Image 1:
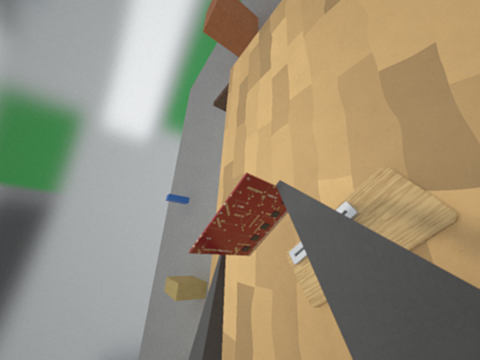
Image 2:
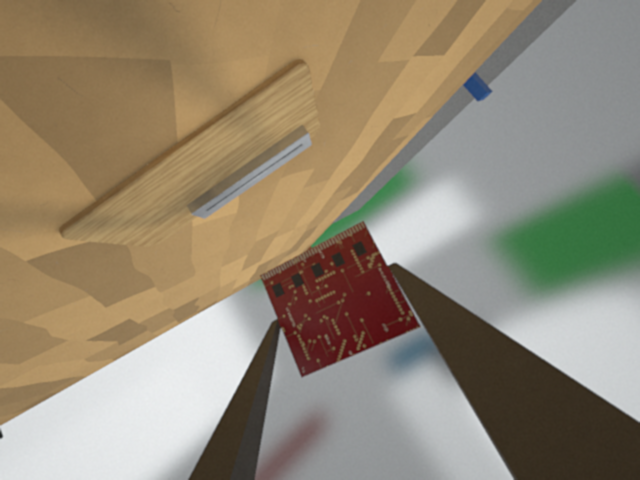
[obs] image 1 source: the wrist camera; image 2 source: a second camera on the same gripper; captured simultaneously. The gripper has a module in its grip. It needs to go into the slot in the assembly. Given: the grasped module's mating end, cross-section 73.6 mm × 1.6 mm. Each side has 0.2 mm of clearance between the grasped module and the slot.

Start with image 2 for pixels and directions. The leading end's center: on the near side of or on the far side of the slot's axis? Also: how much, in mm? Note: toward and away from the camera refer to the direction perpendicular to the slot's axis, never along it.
4.6 mm to the far side
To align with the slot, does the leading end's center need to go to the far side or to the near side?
near side
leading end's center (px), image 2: (309, 249)
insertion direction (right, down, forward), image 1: [0.82, 0.24, 0.51]
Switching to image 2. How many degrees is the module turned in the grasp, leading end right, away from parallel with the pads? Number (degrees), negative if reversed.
0
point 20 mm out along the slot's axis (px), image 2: (270, 203)
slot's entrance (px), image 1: (318, 235)
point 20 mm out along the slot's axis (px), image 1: (305, 233)
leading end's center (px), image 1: (273, 228)
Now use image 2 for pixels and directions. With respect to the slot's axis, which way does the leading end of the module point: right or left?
right
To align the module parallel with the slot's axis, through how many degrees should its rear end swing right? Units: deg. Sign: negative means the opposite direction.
+8
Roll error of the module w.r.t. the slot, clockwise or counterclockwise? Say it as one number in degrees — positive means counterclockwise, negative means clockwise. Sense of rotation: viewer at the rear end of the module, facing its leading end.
+7
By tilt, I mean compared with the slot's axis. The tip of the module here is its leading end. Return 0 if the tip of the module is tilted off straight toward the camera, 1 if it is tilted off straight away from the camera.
1
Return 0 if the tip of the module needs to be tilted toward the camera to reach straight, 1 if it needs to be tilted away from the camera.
0
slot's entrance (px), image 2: (254, 178)
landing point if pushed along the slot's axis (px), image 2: (262, 177)
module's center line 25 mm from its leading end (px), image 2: (327, 286)
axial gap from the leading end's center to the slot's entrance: 56.4 mm
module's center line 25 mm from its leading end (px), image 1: (255, 224)
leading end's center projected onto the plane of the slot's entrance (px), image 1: (312, 233)
